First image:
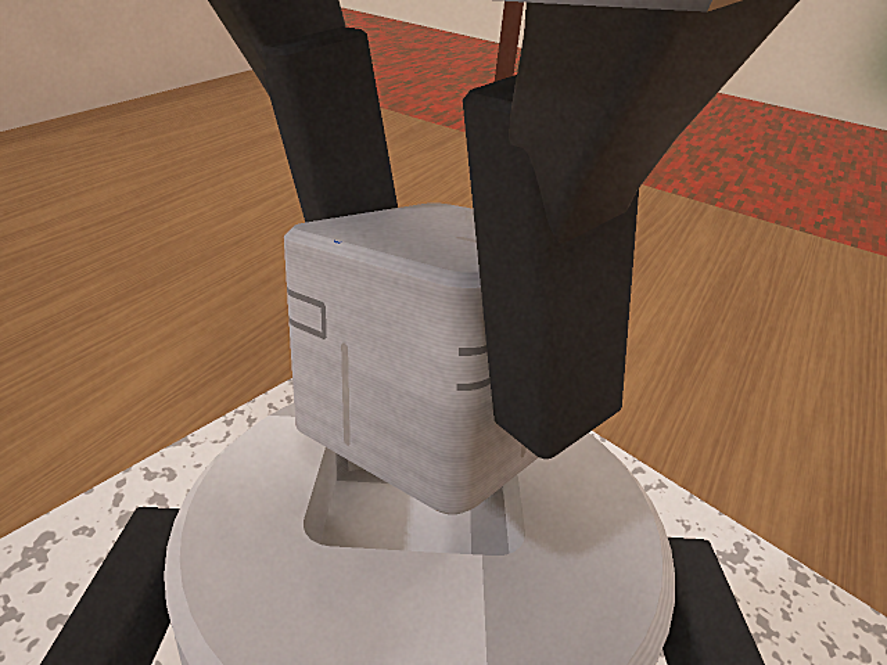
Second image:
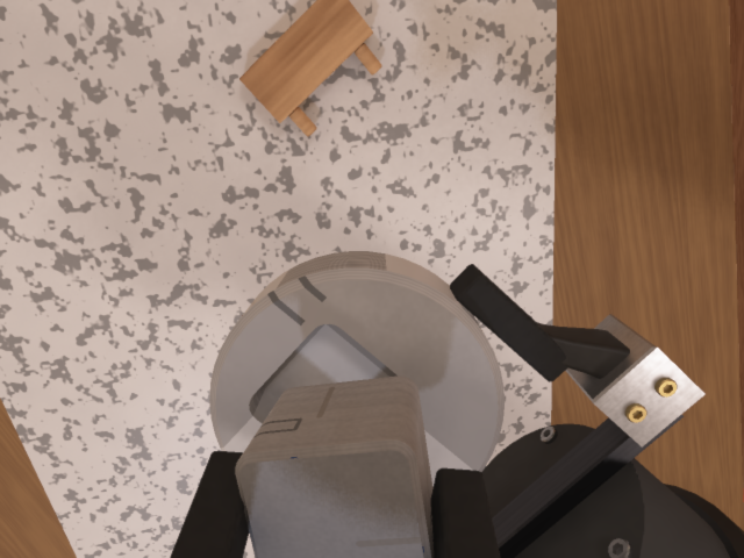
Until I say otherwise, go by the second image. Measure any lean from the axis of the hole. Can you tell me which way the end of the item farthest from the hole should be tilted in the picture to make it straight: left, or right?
Right

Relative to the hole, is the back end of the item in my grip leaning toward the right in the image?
No

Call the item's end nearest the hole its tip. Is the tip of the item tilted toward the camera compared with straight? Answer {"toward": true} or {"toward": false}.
{"toward": false}

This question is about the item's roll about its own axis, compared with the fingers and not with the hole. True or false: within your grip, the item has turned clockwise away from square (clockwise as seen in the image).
False

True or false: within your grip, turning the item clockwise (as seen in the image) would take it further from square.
False

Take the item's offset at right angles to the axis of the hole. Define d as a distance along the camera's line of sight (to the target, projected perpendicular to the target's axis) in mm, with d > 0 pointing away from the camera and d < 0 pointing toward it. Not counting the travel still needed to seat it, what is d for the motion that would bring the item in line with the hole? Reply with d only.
-1.2

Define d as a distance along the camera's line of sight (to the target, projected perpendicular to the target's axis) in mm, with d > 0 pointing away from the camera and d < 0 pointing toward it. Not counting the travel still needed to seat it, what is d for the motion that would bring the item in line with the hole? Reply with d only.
-1.2

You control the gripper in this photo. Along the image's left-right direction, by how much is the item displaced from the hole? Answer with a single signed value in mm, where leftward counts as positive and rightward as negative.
-5.5 mm

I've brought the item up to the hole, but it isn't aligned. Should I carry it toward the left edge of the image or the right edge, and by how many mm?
The left edge, 5.5 mm

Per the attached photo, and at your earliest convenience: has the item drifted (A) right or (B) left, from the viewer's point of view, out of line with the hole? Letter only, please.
A
